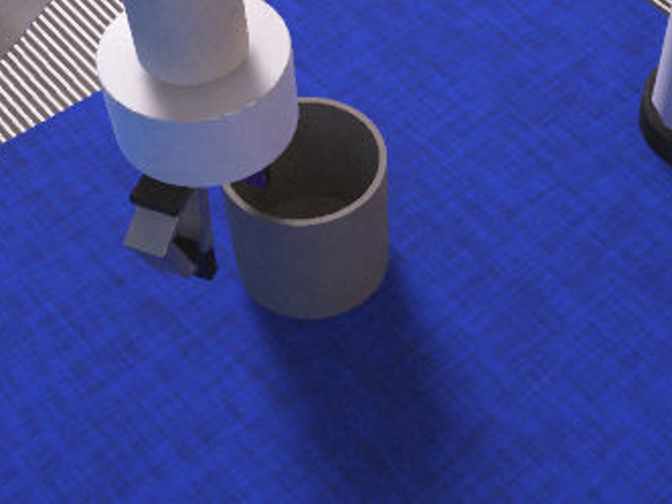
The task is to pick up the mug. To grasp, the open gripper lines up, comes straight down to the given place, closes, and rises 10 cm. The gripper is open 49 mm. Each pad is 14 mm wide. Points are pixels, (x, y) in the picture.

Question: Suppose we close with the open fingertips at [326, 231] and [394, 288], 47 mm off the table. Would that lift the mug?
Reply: Yes
